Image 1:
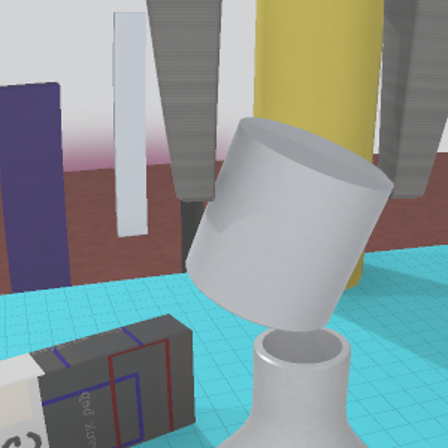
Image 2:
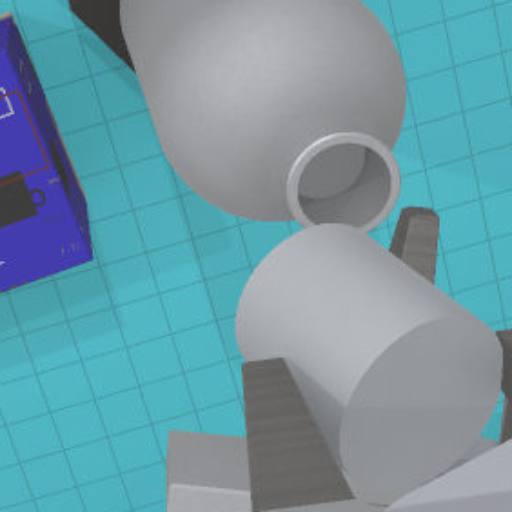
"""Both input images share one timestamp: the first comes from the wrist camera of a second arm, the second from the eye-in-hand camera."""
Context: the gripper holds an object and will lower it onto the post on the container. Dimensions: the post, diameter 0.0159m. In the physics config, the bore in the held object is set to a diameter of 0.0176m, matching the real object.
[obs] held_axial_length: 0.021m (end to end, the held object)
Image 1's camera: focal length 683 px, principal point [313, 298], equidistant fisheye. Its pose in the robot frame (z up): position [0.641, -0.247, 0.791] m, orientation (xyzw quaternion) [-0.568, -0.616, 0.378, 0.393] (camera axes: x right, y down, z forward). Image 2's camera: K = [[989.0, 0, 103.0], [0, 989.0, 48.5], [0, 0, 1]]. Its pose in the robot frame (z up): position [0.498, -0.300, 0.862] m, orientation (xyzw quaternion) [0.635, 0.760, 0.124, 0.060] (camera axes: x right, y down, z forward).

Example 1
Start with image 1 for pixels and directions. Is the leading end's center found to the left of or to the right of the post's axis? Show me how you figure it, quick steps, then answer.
Leading end at [258, 288], post at [302, 344]
Gap along the axis ≈ 13.7 mm
Pushed straight on, it lands at [256, 373]
Its miss has a component of 44.5 px to the left
Scale that way ≈ 6.44 px/mm
Offset = 44.5 / 6.44 = 6.9 mm
Answer: left
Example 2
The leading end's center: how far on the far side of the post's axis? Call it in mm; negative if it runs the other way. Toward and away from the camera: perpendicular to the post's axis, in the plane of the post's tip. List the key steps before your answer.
Image 1: leading end at [258, 288], post at [302, 344]
Image 2: leading end at [309, 300], post at [344, 187]
Let g be the gap along the axis, d the offset away from image 1's camera, and s the offset to the right in image 1
s ≈ -6.9 mm
In image 1 it looks 7.4 mm out along the axis: 0.89 g + 0.46 d + 0.02 s = 7.4
In image 2 it looks 8.7 mm out along the axis: 0.48 g - 0.63 d + 0.61 s = 8.7
Solving: g = 13.7 mm, d = -10.1 mm
Answer: -10.1
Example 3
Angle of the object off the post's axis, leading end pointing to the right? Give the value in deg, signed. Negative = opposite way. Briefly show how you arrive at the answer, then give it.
Leading end at [258, 288]
20 mm back along its center line: [314, 159]
If it were straight, that would be at [262, 147]
The difference has a component of 52.1 px to the right
At about 7.68 px/mm, that's 52.1 / 7.68 = 6.8 mm
Its rear end leans asin(6.8 / 20) = 20° that way, so its leading end points to the left
Answer: -20
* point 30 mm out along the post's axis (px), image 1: [312, 161]
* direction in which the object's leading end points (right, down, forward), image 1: [-0.39, 0.83, 0.39]
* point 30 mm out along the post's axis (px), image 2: [429, 300]
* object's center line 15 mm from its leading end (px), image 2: [387, 371]
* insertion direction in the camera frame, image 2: [-0.07, -0.26, 0.96]
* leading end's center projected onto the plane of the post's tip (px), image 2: [282, 250]
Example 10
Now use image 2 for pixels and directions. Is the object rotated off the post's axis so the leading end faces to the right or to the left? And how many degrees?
19° left
